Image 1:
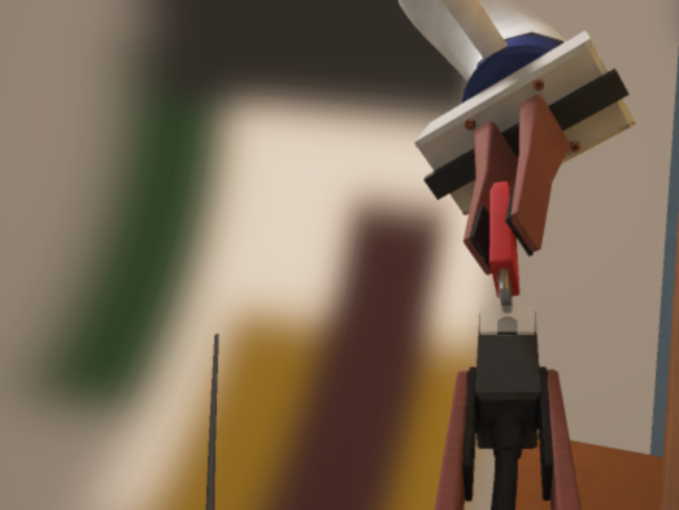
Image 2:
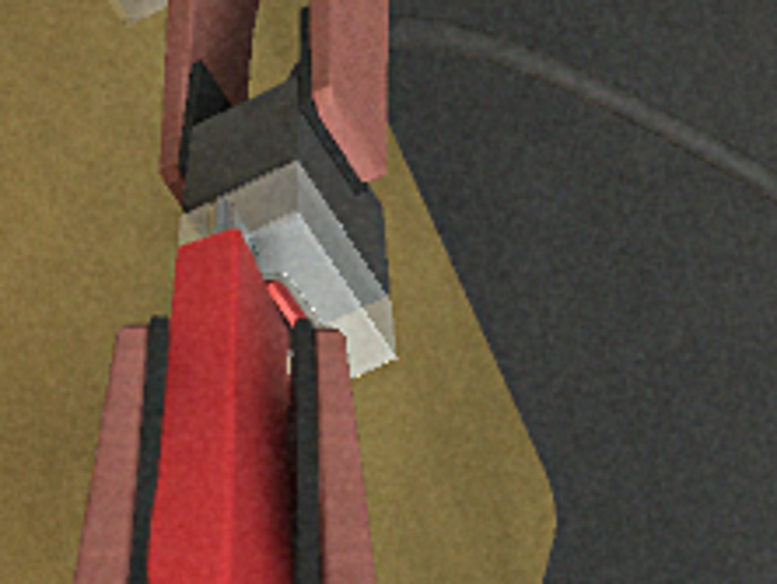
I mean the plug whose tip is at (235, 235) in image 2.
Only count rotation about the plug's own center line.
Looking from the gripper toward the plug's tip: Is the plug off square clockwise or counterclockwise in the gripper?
counterclockwise

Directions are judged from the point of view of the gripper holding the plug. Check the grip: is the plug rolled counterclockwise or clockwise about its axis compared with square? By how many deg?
counterclockwise, 23 deg

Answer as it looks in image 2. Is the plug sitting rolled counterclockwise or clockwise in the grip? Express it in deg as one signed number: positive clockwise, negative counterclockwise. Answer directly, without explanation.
-23

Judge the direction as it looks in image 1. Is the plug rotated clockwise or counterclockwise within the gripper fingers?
clockwise
